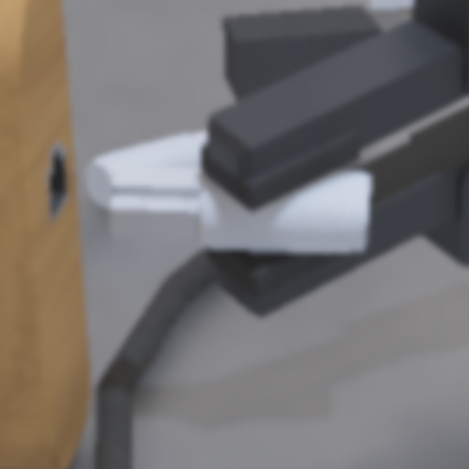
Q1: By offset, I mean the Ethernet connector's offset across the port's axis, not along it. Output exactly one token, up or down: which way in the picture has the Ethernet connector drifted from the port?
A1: down

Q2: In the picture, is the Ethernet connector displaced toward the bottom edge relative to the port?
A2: Yes

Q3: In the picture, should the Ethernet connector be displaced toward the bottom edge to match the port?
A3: No

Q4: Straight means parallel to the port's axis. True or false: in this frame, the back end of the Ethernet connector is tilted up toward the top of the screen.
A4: False

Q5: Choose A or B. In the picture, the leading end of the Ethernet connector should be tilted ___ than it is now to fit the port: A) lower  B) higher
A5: A

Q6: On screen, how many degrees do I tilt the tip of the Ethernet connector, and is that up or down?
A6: 2.2°, down

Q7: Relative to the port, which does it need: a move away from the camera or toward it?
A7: toward

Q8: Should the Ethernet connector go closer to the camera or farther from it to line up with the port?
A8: Closer

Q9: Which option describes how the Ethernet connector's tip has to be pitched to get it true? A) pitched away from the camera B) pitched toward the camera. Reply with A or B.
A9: A
